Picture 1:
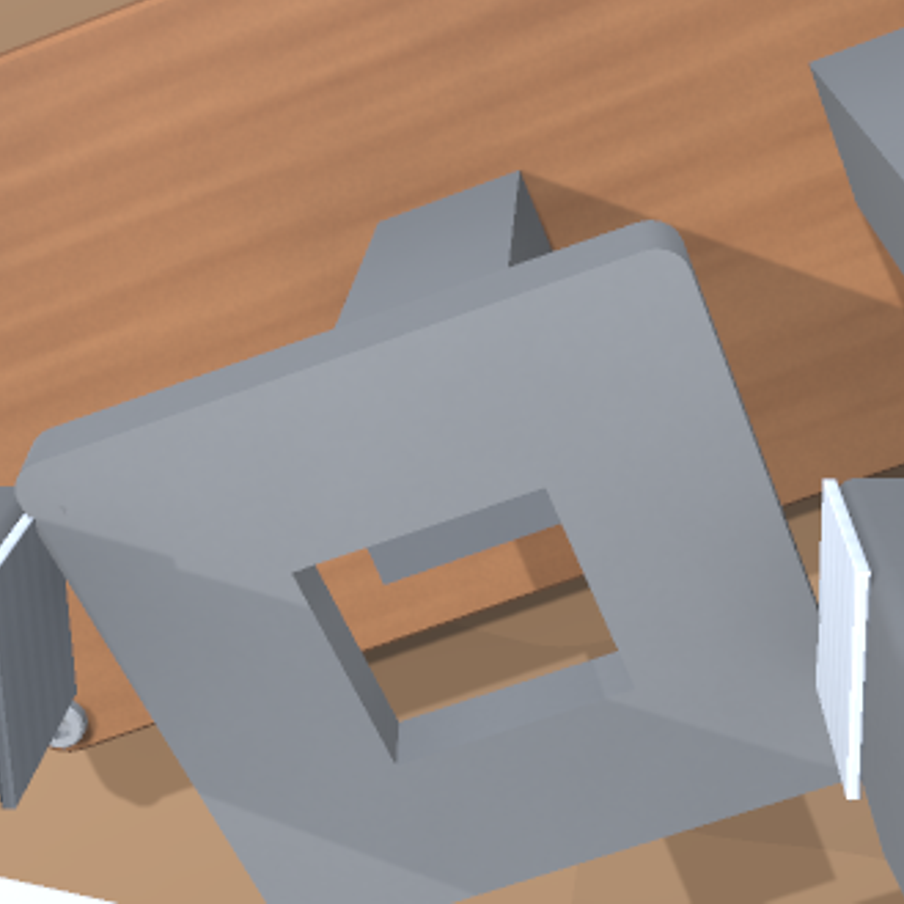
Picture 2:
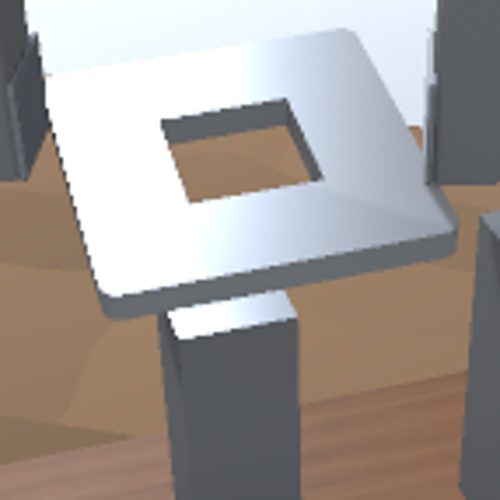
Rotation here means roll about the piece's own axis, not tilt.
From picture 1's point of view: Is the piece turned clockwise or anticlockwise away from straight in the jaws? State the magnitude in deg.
Anticlockwise, 20 degrees
